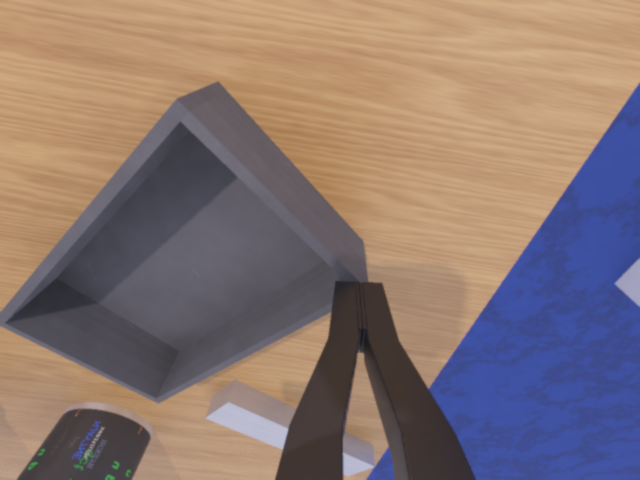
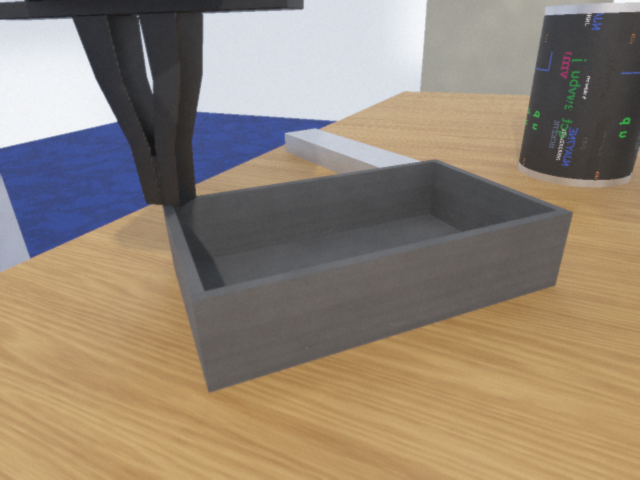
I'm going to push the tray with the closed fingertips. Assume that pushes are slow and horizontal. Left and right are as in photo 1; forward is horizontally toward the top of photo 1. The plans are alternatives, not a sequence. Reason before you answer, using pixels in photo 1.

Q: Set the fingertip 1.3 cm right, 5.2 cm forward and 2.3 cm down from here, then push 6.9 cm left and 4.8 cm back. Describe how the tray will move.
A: Center of mass: [186, 273]
Path: [403, 139] to [229, 246]
The line of the push goes through the center of mass.
That leaves almost no lever to turn it.
Answer: It slides along with almost no turn.

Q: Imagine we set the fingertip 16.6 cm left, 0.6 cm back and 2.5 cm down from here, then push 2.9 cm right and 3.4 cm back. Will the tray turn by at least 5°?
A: Center of mass: [186, 273]
Path: [9, 254] to [96, 305]
Looking along the push, its line passes 6.2 cm right of the center of mass.
Pushing on the right turns it counterclockwise.
Answer: Yes.
